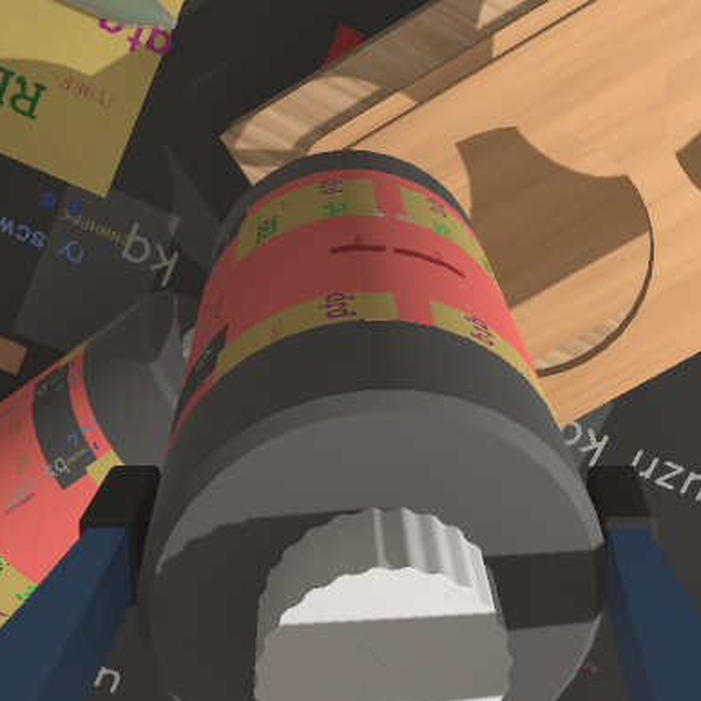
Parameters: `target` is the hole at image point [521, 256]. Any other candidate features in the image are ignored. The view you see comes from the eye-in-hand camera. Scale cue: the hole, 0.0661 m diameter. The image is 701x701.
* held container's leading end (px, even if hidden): (347, 276)
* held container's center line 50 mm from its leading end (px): (356, 376)
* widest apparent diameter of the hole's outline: 266 px
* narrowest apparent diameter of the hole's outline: 251 px
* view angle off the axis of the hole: 19°
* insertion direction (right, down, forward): [0.00, -0.23, 0.97]
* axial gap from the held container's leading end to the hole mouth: 12.6 mm
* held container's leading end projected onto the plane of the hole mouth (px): (352, 260)
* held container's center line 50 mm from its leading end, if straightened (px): (324, 363)
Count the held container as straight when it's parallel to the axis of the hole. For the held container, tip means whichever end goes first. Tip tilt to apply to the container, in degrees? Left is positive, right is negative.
-7°
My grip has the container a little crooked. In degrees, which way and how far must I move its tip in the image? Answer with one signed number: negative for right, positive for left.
-7°
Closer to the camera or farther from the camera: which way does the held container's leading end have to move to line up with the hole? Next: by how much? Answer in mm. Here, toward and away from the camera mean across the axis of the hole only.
closer, 1.9 mm
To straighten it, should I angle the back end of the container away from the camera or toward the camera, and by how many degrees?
Toward the camera, 3 degrees
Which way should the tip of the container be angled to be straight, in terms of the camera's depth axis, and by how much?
Away from the camera, 3°
